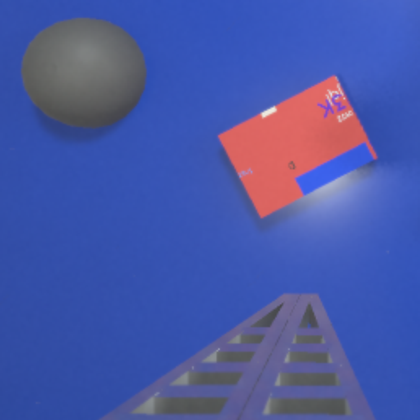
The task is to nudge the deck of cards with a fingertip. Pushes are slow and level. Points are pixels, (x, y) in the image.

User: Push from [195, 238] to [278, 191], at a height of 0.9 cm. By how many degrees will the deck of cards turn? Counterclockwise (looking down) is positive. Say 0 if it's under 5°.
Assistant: 12
